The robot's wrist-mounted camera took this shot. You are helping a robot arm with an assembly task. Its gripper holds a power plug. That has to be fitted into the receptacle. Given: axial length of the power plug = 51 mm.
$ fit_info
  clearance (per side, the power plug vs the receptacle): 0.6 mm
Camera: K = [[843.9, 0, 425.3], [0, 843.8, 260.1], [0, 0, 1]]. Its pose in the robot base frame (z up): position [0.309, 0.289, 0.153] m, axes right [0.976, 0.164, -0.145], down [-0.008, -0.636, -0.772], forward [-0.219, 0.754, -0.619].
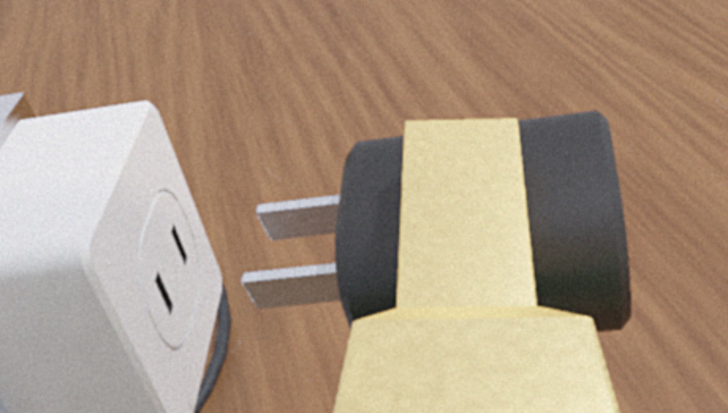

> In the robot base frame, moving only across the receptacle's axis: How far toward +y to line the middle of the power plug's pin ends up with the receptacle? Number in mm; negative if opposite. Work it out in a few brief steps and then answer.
Move toward the bottom of the picture ≈ 0.0 mm, along [0.12, -0.58, -0.80]
Move away from the viewer ≈ 16.5 mm, along [-0.17, 0.79, -0.59]
y: 0.0 × -0.58 + 16.5 × 0.79 = 13.0 mm
Answer: +13.0
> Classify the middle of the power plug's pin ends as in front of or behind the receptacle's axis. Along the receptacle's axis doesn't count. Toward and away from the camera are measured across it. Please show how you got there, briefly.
Leading end at [256, 256], receptacle at [172, 268]
Gap along the axis ≈ 18.4 mm
Pushed straight in, it lands at [131, 274]
Its miss has a component of 40.6 px toward the viewer
Scale that way ≈ 2.46 px/mm
Offset = 40.6 / 2.46 = 16.5 mm
Answer: In front
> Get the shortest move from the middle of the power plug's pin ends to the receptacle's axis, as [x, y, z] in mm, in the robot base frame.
[-2.7, 13.0, -9.8]
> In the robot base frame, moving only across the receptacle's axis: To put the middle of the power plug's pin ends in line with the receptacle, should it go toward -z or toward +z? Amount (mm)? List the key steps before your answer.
Move toward the bottom of the picture ≈ 0.0 mm, along [0.12, -0.58, -0.80]
Move away from the viewer ≈ 16.5 mm, along [-0.17, 0.79, -0.59]
z: 0.0 × -0.8 + 16.5 × -0.59 = -9.7 mm
Answer: 9.7 mm -z
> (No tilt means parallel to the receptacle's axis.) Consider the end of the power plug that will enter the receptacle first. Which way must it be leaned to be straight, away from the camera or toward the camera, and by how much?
Toward the camera, 6°
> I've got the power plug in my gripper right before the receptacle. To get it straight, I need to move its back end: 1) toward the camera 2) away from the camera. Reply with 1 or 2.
2
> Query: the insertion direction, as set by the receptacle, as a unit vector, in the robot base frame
[-0.98, -0.21, 0.00]
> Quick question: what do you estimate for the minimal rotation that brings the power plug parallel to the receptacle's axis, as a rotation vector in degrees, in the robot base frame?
[0, 2, 6]
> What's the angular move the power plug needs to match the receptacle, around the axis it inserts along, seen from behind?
11 degrees clockwise
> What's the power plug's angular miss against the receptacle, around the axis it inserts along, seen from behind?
11 degrees counterclockwise
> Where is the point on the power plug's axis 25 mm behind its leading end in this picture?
[427, 237]
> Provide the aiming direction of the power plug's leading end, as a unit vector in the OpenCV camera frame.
[-0.98, 0.10, 0.17]
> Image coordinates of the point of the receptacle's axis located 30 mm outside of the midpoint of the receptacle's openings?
[352, 242]
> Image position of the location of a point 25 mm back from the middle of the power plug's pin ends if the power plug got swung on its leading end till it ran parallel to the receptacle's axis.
[428, 231]
